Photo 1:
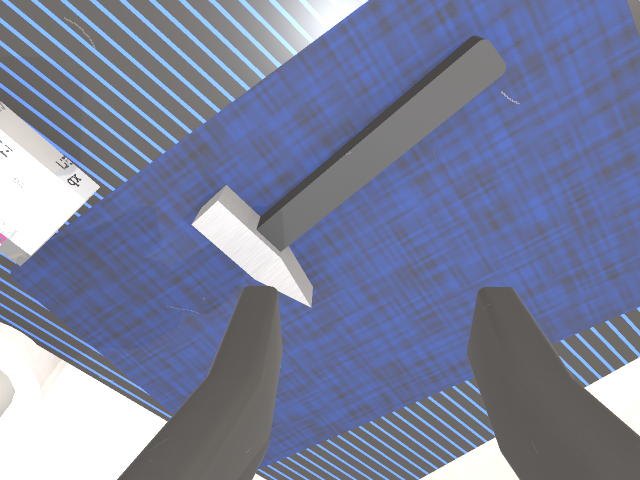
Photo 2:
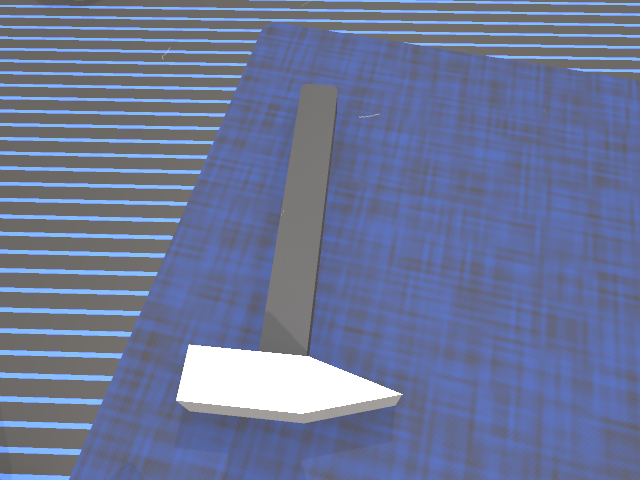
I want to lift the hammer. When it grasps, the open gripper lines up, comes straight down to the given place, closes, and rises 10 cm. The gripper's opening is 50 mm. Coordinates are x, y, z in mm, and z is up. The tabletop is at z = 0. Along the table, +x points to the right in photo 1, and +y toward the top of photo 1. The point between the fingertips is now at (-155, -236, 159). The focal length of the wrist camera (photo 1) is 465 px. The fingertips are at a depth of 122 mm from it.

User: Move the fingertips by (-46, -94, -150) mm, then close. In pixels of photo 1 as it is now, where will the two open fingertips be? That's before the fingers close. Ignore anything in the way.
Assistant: (239, 285) and (316, 285)

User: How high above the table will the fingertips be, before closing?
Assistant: 9 mm

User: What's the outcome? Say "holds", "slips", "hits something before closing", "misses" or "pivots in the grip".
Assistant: holds
